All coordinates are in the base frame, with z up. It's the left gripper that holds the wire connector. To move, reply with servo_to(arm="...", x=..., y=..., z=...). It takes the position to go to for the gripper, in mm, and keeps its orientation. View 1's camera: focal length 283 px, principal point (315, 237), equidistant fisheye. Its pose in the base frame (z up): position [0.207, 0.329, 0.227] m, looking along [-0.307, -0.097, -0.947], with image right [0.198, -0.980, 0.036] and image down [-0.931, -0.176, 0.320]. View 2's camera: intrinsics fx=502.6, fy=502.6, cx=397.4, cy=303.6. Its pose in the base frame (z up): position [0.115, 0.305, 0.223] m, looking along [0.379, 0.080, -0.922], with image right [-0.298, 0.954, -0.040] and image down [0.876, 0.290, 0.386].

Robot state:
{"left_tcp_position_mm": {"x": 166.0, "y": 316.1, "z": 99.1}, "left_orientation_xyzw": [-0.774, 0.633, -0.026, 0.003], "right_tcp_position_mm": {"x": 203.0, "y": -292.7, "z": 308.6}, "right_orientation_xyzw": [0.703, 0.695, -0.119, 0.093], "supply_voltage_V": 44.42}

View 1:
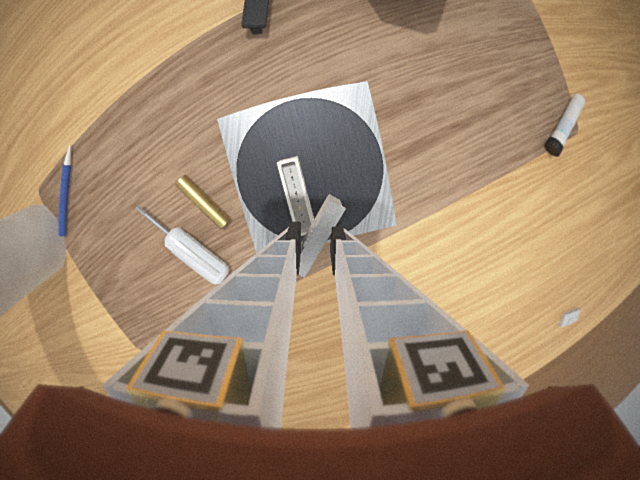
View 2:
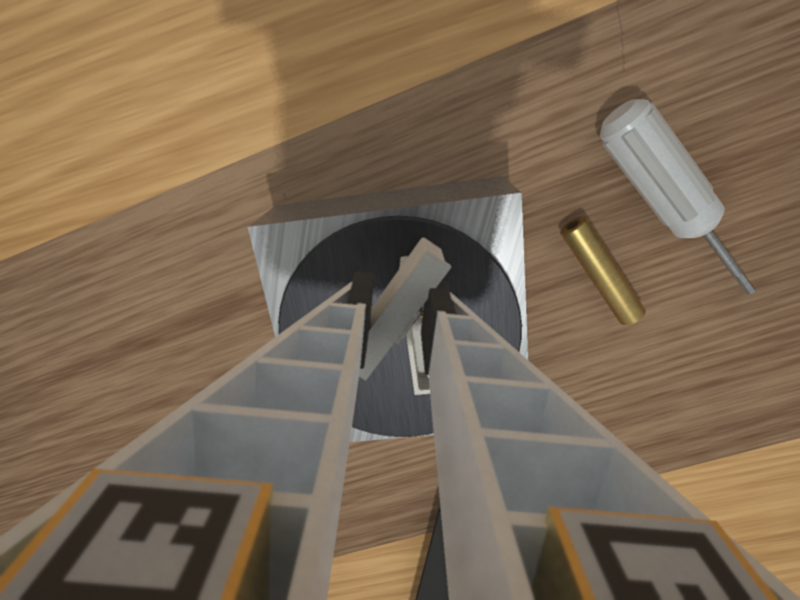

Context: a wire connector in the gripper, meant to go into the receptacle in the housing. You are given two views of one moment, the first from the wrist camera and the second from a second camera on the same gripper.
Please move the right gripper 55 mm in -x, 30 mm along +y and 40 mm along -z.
servo_to(arm="right", x=148.0, y=-262.7, z=268.6)
